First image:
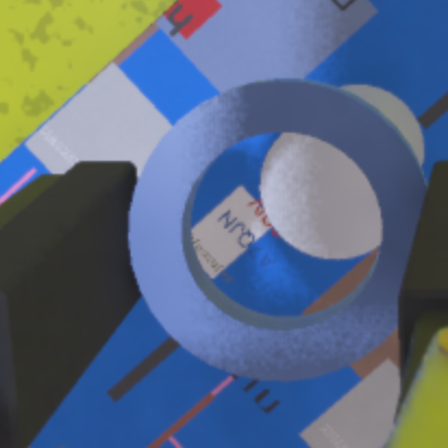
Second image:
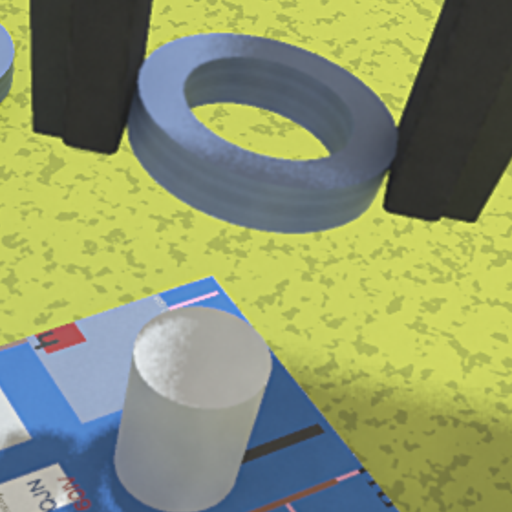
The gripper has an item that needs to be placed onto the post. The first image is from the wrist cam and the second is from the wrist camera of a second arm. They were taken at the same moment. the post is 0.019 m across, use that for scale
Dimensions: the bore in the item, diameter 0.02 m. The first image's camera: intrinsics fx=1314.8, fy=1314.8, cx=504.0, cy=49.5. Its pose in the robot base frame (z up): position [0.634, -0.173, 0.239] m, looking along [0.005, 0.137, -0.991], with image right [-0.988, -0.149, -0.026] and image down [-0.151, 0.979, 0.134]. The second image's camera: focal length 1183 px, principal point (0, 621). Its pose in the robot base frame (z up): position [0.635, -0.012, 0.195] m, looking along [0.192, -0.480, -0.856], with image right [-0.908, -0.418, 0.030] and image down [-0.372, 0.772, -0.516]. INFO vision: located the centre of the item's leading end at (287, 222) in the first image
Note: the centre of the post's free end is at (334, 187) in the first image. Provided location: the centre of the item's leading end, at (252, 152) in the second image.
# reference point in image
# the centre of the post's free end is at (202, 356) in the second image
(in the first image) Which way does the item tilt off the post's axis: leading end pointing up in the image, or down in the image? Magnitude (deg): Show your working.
Leading end at (287, 222)
10 mm back along its center line: (278, 238)
If it were straight, that would be at (268, 249)
The difference has a component of 10.2 px up in the image
At about 9.97 px/mm, that's 10.2 / 9.97 = 1.0 mm
Its tail end leans asin(1.0 / 10) = 6° that way, so its leading end points down in the image
So: 6° down
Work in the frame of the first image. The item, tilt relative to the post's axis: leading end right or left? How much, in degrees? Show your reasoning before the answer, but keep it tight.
Leading end at (287, 222)
10 mm back along its center line: (278, 238)
If it were straight, that would be at (268, 249)
The difference has a component of 9.6 px right
At about 10.22 px/mm, that's 9.6 / 10.22 = 0.9 mm
Its tail end leans asin(0.9 / 10) = 5° that way, so its leading end points left
So: 5° left
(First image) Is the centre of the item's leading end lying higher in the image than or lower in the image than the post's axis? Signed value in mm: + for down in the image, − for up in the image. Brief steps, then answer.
Leading end at (287, 222), post at (334, 187)
Gap along the axis ≈ 30.1 mm
Pushed straight on, it lands at (332, 159)
Its miss has a component of 27.3 px up in the image
Scale that way ≈ 7.66 px/mm
Offset = 27.3 / 7.66 = 3.6 mm
So: -3.6
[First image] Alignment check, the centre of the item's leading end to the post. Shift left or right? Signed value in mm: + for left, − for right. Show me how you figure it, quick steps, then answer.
Leading end at (287, 222), post at (334, 187)
Gap along the axis ≈ 30.1 mm
Pushed straight on, it lands at (332, 159)
Its miss has a component of 1.2 px left
Scale that way ≈ 7.8 px/mm
Offset = 1.2 / 7.8 = 0.2 mm
So: -0.2
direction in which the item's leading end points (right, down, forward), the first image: [-0.07, -0.03, 1.00]
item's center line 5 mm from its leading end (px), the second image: (266, 113)
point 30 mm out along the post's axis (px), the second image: (248, 172)
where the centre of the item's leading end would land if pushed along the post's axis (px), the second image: (206, 337)
